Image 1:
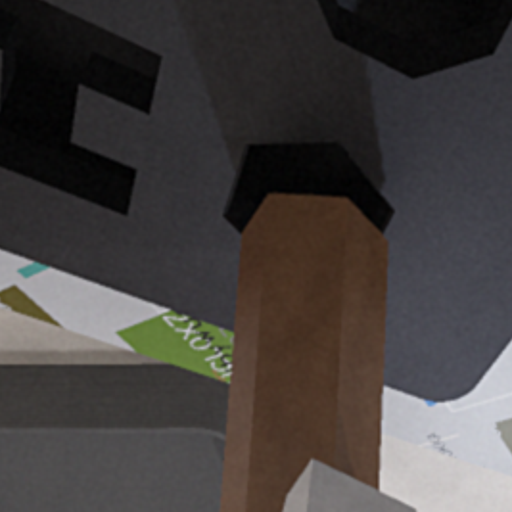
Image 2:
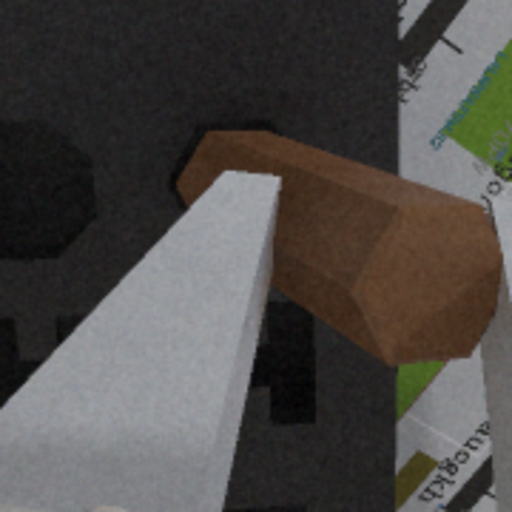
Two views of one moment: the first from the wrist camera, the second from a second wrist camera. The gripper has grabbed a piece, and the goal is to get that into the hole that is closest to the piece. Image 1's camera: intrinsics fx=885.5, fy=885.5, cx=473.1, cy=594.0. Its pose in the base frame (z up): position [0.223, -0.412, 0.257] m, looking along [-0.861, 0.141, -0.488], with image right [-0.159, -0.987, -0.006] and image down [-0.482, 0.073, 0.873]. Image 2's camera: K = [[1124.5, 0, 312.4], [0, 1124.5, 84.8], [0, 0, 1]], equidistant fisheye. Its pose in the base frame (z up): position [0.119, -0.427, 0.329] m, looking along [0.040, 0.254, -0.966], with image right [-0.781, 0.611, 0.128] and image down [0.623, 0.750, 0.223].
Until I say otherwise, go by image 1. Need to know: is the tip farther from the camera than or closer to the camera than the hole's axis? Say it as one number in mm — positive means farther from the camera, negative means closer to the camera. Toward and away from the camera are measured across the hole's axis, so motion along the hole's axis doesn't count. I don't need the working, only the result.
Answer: -1

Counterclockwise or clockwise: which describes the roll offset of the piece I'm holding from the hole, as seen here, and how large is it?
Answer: Clockwise, 6°.

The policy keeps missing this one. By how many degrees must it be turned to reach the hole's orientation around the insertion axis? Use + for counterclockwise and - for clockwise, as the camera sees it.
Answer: 6°

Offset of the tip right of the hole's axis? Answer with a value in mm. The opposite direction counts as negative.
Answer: 1

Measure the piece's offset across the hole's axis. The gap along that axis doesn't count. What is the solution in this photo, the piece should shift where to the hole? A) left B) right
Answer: A

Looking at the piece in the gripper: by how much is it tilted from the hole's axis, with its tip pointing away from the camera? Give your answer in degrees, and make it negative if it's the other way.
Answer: -16

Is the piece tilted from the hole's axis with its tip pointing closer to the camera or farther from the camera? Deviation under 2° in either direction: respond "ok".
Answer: Closer

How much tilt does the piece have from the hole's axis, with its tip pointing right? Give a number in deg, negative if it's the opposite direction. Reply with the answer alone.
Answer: -4
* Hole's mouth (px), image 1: (308, 213)
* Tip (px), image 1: (315, 232)
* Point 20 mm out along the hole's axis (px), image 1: (293, 317)
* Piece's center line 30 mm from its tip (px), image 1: (303, 439)
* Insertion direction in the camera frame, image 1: [0.01, -0.87, 0.49]
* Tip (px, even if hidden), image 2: (233, 183)
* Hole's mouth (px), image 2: (237, 181)
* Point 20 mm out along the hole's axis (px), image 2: (246, 222)
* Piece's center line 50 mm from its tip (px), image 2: (361, 248)
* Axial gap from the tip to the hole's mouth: 4 mm
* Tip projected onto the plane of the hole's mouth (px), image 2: (231, 175)
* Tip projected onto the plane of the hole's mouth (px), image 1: (318, 211)
